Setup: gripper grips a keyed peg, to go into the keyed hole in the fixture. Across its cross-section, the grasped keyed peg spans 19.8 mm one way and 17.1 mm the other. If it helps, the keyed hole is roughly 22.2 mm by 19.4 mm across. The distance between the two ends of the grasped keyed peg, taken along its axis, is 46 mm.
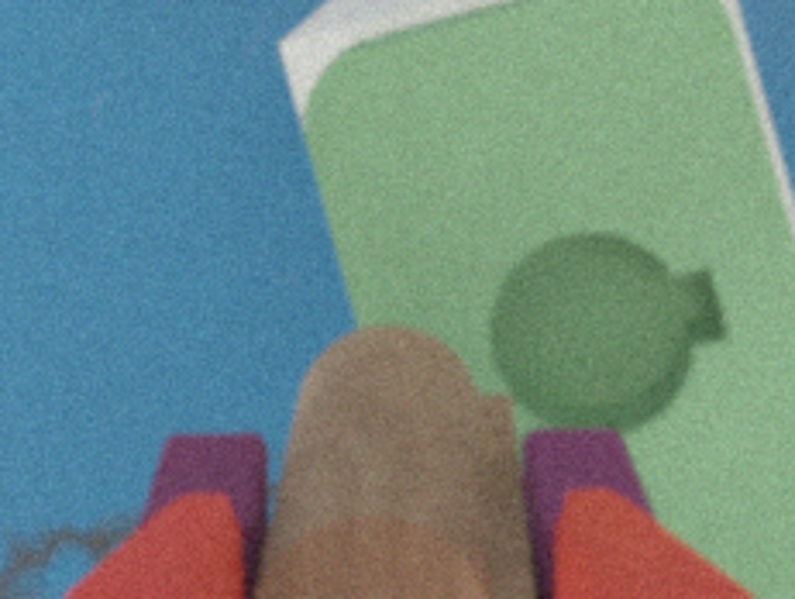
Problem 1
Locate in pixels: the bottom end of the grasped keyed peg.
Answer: [388, 417]
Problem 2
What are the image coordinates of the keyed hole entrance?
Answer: [592, 336]
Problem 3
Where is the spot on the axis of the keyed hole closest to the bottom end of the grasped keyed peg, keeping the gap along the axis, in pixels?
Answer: [596, 362]
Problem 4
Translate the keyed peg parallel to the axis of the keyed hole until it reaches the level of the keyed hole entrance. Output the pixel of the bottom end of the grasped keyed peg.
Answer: [395, 389]
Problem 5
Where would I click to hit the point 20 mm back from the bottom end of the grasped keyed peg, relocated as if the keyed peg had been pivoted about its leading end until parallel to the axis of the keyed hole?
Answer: [371, 491]
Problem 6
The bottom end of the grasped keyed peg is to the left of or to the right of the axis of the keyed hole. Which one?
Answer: left
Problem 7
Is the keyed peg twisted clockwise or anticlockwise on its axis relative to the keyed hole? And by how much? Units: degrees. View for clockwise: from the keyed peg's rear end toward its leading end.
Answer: 15° clockwise
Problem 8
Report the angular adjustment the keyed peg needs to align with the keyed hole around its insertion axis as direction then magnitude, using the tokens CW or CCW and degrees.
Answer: CCW 15
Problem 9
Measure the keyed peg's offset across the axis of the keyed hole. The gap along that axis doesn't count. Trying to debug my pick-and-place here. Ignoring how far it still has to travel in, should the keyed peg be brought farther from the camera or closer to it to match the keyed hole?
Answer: Closer
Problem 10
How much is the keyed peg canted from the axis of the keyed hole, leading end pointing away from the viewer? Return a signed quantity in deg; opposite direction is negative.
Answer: -2
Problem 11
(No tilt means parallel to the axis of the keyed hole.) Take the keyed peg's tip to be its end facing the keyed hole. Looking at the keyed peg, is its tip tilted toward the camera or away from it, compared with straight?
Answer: toward
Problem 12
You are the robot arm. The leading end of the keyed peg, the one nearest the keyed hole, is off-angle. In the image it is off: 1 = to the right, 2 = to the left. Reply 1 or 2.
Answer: 2
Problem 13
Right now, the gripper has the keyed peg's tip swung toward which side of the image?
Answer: Left
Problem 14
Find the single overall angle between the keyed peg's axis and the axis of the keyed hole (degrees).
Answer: 3
